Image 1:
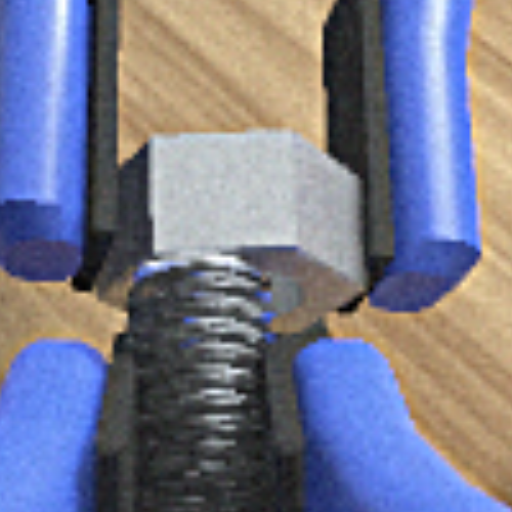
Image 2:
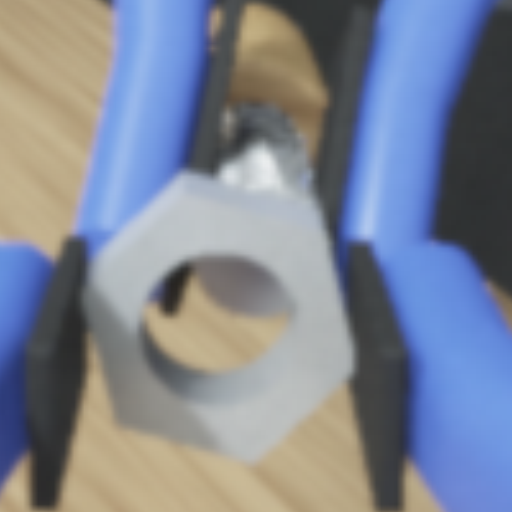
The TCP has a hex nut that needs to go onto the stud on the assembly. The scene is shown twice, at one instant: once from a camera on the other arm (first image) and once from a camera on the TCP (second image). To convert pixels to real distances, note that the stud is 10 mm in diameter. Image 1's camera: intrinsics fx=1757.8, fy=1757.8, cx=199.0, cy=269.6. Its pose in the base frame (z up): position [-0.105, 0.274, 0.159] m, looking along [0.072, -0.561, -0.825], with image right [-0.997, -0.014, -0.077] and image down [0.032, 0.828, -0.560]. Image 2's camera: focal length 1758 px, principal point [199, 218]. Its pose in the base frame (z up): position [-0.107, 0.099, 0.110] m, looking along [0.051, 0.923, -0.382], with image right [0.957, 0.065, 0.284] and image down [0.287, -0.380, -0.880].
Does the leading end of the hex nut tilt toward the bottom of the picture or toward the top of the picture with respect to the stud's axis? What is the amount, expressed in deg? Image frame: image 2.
2° down

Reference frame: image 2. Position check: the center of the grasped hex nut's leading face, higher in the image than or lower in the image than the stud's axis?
lower

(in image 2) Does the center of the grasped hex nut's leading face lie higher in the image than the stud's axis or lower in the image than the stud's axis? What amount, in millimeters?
3.1 mm lower
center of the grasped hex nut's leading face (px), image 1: [230, 297]
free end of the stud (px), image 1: [198, 281]
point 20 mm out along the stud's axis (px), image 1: [198, 22]
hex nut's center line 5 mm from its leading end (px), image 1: [228, 229]
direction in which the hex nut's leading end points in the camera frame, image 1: [0.01, 0.93, -0.38]
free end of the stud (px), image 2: [259, 253]
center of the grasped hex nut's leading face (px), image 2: [217, 299]
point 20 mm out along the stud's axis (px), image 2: [266, 336]
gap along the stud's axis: 0.4 mm
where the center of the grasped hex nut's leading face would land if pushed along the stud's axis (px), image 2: [217, 297]
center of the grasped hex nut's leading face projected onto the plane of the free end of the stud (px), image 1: [230, 303]

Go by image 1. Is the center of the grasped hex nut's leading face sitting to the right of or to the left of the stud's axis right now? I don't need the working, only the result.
right

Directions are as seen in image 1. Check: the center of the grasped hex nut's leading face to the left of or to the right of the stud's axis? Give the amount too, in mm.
2.1 mm right
